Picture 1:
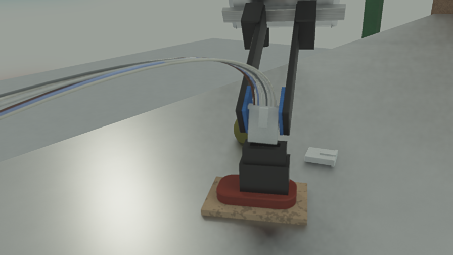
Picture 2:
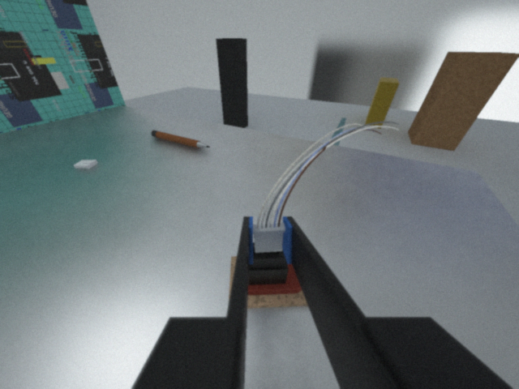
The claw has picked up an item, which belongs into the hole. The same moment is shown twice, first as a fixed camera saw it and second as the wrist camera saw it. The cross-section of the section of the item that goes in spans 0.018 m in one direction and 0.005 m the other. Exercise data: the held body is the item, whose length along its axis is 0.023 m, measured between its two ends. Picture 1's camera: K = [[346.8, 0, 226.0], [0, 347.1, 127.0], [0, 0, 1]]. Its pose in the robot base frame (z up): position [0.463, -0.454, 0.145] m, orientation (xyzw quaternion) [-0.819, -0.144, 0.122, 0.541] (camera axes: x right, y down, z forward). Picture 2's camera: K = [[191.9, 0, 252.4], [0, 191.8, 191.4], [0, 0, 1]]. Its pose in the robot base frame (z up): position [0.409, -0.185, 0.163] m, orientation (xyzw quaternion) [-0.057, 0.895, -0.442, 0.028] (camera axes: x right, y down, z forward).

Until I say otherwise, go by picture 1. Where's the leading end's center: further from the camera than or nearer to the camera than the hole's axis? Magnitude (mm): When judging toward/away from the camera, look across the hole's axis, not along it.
0.5 mm further
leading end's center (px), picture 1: (262, 141)
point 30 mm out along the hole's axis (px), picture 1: (265, 98)
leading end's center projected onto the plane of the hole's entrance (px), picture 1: (262, 144)
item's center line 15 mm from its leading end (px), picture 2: (268, 235)
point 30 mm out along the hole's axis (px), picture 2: (267, 218)
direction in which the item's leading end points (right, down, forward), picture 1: [-0.02, 0.94, 0.34]
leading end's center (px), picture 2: (268, 248)
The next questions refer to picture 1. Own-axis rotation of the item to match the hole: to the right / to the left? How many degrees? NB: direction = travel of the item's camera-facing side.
0.0°
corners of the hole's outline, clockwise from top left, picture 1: (250, 141), (280, 143), (279, 147), (249, 145)
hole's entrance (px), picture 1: (265, 144)
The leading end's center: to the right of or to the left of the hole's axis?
left
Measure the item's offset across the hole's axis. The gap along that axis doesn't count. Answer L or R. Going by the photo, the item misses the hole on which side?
L
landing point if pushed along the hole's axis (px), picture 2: (268, 250)
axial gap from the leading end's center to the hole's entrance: 1.6 mm
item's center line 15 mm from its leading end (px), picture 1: (263, 118)
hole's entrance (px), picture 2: (265, 249)
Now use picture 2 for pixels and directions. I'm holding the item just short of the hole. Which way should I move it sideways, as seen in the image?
Left.
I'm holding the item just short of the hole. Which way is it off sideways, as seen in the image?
Right.
